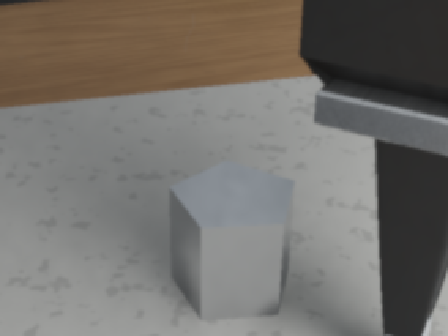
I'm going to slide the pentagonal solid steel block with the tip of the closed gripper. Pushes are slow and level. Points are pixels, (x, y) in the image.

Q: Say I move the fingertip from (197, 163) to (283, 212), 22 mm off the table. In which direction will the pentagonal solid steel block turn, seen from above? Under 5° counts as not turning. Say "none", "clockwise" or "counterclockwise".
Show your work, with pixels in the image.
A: In the image, it goes mostly right.
The center of mass is at (234, 241). Projected to the push's height, it's at (234, 224).
The push's line passes above the center of mass.
Pushing right, above the center of mass, turns it clockwise.
Answer: clockwise
